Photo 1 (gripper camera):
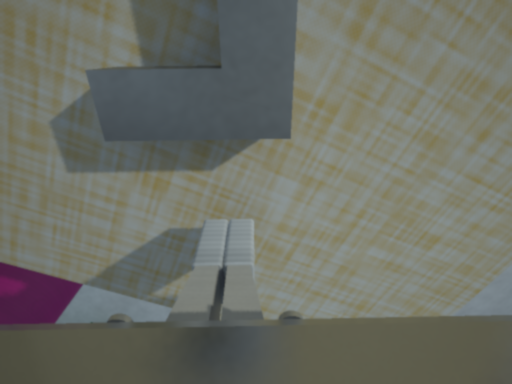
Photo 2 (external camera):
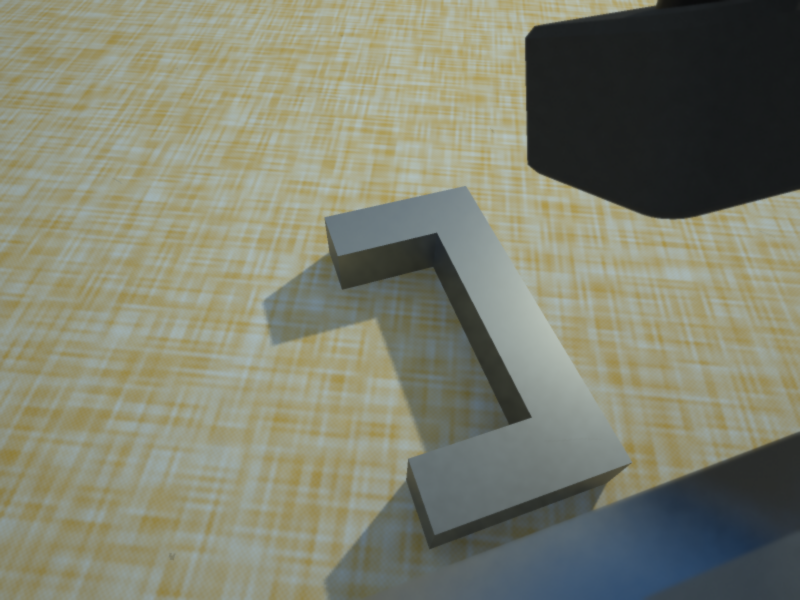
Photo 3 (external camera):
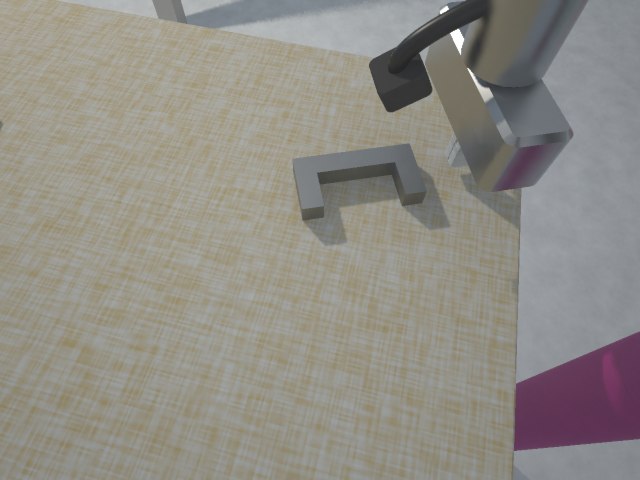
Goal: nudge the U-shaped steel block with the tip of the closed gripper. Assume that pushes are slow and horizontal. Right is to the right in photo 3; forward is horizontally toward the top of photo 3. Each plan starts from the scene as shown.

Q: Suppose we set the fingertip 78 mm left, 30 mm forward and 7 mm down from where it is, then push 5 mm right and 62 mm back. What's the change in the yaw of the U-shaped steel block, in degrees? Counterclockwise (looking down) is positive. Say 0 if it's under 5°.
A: -37

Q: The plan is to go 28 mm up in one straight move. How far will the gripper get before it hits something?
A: All the way

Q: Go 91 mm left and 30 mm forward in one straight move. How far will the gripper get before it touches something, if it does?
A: About 38 mm

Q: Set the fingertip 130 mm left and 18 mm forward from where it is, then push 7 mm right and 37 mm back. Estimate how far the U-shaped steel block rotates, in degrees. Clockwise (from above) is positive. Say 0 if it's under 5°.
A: -22

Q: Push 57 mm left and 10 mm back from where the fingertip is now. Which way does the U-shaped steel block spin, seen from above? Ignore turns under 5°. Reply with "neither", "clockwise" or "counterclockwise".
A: neither

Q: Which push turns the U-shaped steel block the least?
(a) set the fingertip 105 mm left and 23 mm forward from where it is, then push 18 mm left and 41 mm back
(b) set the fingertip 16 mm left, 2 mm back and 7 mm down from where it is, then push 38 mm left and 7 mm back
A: (b)

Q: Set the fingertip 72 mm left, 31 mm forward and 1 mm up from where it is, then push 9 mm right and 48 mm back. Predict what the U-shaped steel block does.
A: It slides, and turns clockwise by about 25° (seen from above).

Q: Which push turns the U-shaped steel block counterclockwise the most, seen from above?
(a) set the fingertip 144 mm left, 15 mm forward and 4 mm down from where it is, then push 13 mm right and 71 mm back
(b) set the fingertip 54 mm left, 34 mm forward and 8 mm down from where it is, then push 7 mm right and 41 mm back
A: (a)

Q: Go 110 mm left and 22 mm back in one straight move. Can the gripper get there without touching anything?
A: No.

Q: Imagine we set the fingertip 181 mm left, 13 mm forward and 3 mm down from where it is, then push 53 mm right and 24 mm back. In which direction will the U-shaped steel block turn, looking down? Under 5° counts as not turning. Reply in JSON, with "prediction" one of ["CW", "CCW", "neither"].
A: {"prediction": "CCW"}

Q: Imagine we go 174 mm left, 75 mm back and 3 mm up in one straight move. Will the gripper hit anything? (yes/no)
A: yes

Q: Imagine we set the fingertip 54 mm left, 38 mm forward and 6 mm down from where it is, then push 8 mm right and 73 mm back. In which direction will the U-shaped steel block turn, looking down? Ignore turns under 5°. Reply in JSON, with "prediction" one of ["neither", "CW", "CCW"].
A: {"prediction": "CW"}

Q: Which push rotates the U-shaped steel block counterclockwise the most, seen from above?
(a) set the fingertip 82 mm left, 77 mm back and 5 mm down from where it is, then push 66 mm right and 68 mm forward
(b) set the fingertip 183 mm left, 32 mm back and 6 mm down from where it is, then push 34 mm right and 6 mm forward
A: (a)
